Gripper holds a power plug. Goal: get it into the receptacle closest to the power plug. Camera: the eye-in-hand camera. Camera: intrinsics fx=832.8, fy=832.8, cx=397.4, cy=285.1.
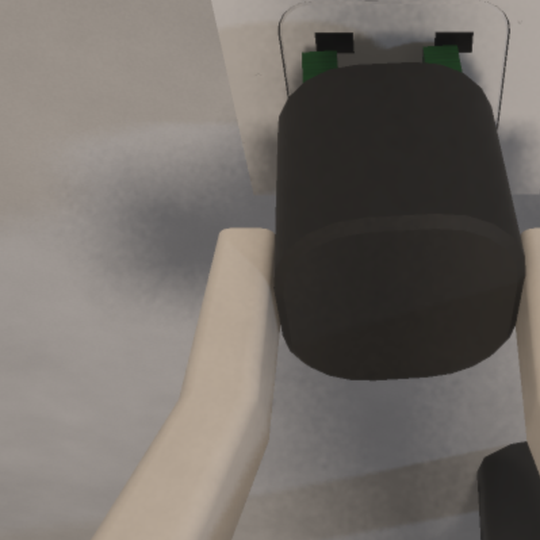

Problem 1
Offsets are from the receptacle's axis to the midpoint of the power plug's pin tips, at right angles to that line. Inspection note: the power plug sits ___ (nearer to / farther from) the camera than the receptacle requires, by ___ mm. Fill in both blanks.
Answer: Farther from, 1.2 mm

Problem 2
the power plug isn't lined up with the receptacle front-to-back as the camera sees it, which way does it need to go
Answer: forward, toward the camera

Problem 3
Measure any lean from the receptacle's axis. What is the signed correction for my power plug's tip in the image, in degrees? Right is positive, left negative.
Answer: 4.1°

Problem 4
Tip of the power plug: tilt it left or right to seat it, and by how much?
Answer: Right by 4.1°

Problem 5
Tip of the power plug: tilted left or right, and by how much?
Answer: Left by 4.1°

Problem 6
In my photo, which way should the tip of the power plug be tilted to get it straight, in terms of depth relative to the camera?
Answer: Toward the camera

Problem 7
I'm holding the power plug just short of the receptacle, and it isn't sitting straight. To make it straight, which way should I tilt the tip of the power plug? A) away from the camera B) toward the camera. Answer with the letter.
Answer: B

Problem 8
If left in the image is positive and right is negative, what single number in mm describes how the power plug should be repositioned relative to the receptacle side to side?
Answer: -2.6 mm
